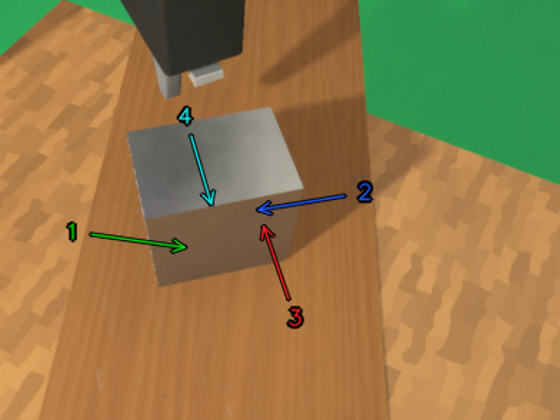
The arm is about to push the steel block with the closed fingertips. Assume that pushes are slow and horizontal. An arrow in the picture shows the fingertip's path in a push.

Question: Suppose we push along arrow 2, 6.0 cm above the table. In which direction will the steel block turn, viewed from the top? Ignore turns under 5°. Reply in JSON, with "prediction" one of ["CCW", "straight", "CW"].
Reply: {"prediction": "CW"}
